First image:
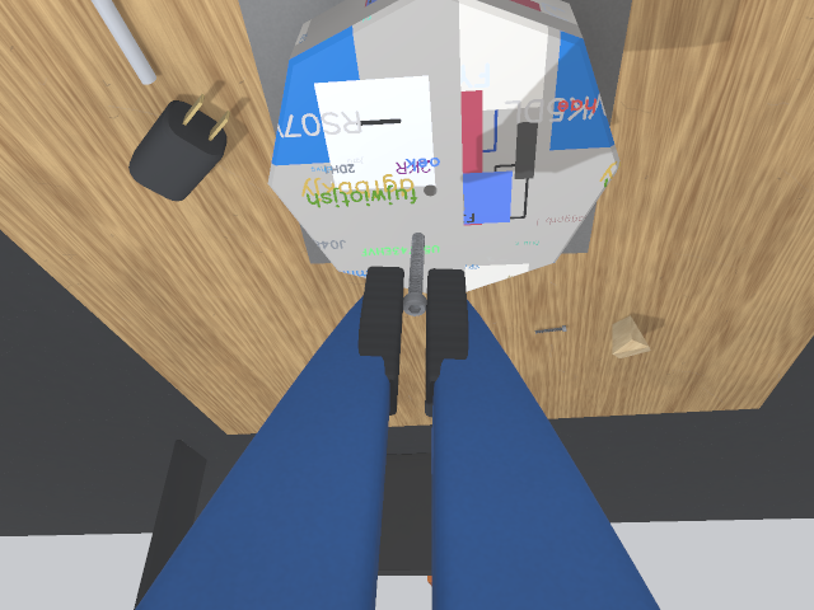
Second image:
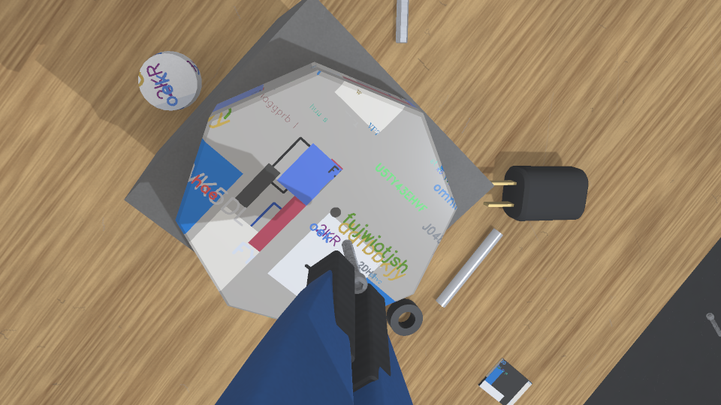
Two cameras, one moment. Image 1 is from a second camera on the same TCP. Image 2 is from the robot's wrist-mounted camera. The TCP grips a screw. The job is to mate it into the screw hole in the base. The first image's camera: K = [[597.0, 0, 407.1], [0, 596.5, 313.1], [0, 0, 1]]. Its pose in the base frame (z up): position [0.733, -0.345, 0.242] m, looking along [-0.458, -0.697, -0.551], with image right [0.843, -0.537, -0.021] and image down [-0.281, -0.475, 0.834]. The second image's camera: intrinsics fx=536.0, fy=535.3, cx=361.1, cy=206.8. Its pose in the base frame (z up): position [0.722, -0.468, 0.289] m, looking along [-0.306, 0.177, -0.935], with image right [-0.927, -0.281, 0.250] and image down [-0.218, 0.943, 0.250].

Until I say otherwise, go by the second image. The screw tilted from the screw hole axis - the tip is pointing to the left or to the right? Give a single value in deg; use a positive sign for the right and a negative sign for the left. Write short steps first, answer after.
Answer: Tip at (347, 244)
20 mm back along its center line: (356, 281)
If it were straight, that would be at (356, 280)
The difference has a component of 0.4 px to the right
At about 4.21 px/mm, that's 0.4 / 4.21 = 0.1 mm
Its back end leans asin(0.1 / 20) = 0° that way
So: 0
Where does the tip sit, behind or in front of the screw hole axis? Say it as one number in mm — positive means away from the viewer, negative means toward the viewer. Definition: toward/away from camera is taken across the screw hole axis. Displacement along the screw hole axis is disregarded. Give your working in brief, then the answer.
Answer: The second image: tip at (347, 244), screw hole at (335, 212)
The first image: tip at (418, 237), screw hole at (430, 190)
Let g be the gap along the axis, d the offset away from the second image's camera, and s the offset to the right in the second image
s ≈ 1.0 mm
In the second image it looks 9.1 mm out along the axis: 0.39 g + 0.92 d - 0.01 s = 9.1
In the first image it looks 10.3 mm out along the axis: 0.58 g - 0.39 d + 0.72 s = 10.3
Solving: g = 18.0 mm, d = 2.3 mm
So: 2.3
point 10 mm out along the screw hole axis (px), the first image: (429, 215)
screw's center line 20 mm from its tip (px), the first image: (415, 300)
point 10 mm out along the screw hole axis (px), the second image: (338, 225)
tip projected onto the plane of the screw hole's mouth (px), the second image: (340, 218)
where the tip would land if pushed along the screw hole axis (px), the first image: (420, 189)
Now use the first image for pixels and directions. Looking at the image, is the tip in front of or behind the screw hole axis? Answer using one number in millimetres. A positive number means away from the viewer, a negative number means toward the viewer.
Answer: -0.2
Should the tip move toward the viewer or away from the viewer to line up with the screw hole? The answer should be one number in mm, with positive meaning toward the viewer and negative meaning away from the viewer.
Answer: -0.2
